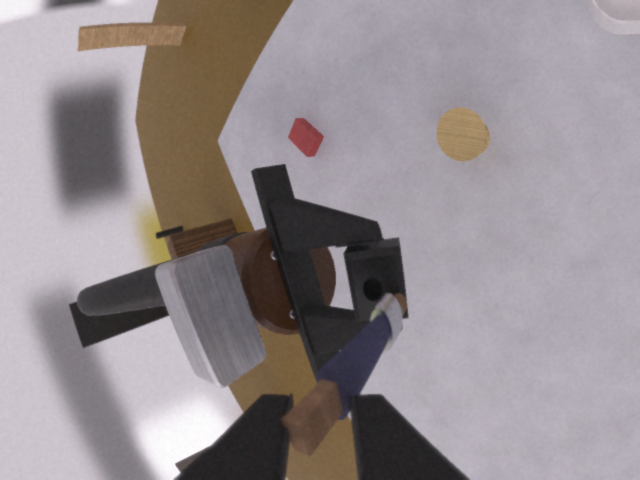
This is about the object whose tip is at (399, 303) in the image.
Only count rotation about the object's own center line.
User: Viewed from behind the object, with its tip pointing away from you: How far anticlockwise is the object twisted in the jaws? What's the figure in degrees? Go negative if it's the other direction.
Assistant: 13
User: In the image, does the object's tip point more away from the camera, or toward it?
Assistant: Away
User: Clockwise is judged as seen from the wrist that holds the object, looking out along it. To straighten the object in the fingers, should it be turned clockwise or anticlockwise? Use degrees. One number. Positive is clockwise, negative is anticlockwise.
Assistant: 13
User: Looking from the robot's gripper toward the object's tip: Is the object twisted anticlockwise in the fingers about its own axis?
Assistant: Yes
